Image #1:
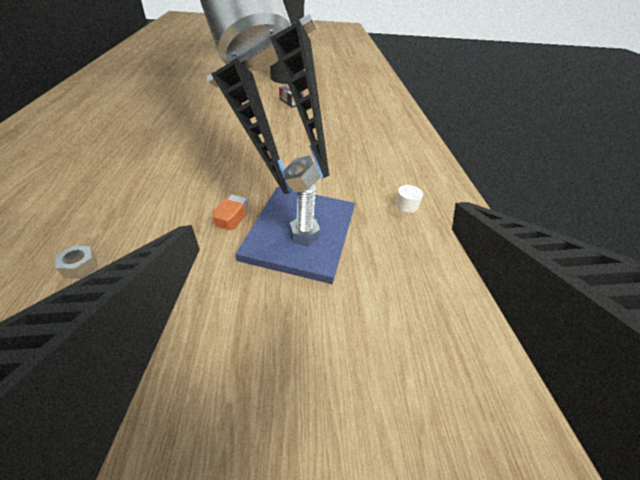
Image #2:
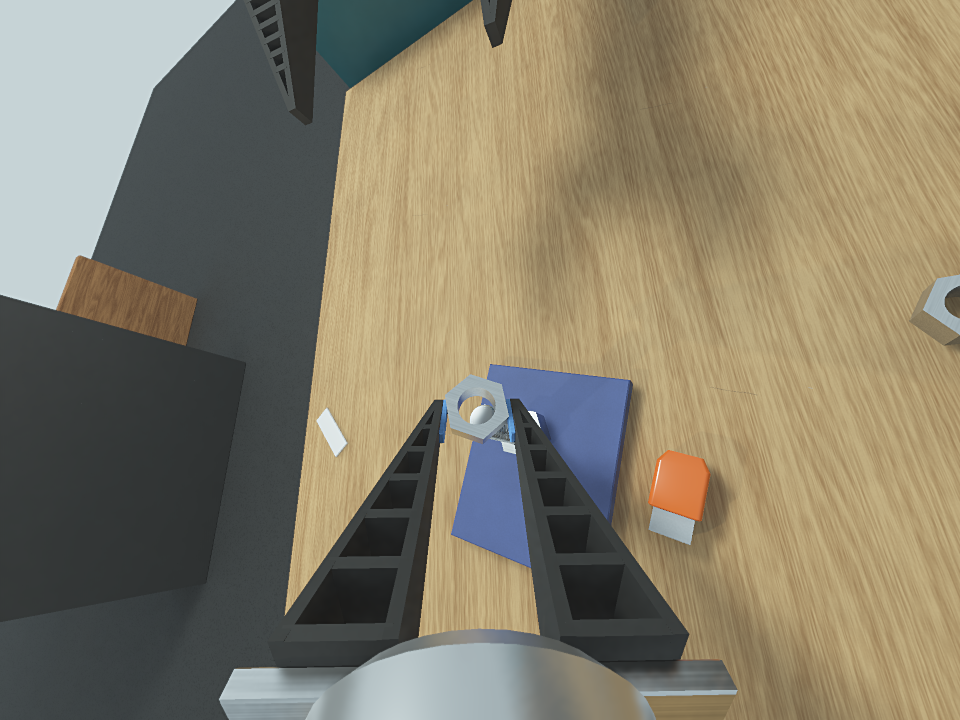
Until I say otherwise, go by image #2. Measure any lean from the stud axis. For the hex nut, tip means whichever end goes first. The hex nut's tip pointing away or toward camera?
away

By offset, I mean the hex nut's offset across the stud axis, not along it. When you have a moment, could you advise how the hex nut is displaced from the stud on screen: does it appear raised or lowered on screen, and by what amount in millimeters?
Raised, 2 mm

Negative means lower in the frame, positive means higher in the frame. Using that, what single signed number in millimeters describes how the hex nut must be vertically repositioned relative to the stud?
-2 mm

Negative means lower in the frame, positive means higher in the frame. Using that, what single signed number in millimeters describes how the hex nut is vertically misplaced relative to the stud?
+2 mm

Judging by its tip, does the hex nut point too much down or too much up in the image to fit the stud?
down

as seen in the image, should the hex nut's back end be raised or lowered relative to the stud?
it should be lowered.
